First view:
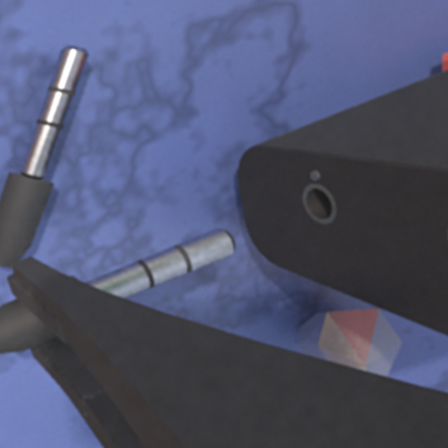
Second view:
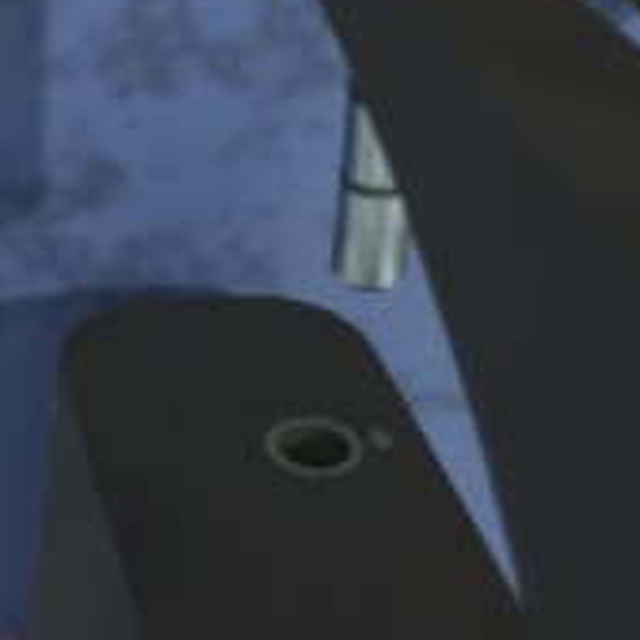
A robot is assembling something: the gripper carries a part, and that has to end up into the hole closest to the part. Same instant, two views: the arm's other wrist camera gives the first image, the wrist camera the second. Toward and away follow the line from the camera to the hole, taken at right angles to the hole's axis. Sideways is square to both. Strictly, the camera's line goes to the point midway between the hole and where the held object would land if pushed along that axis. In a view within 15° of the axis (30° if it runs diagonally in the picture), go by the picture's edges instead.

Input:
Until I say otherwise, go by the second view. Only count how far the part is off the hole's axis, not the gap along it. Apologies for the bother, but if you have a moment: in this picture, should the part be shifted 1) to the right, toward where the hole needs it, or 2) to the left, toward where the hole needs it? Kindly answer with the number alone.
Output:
2
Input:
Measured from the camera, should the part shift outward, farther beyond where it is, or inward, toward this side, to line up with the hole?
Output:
Outward
